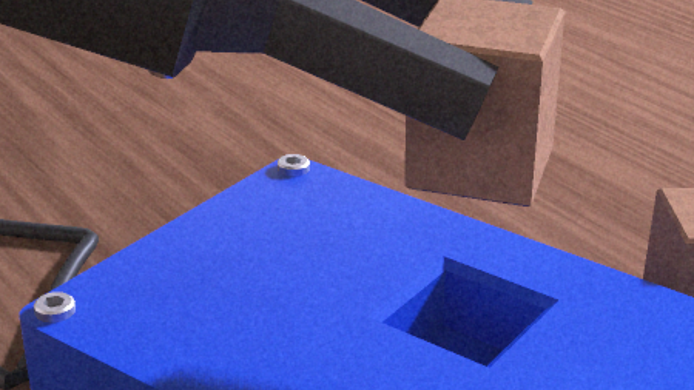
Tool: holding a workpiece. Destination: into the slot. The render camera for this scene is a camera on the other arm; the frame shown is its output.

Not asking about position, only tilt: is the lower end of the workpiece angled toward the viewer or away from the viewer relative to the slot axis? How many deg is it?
1° away
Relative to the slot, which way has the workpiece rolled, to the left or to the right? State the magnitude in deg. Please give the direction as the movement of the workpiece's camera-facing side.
19° right
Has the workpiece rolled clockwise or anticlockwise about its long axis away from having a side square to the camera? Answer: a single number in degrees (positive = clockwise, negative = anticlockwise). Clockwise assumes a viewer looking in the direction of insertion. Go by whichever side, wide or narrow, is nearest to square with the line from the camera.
11
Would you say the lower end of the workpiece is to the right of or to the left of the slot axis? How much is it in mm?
1.1 mm right
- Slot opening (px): (464, 308)
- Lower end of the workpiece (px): (480, 169)
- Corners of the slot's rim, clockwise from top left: (380, 315), (446, 262), (546, 301), (486, 359)
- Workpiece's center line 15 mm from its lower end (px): (485, 89)
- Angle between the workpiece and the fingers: 71°
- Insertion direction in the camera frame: [-0.04, 0.86, 0.51]
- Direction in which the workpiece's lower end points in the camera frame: [-0.02, 0.85, 0.53]
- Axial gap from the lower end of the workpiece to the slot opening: 28.9 mm
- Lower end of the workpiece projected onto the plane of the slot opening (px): (470, 310)
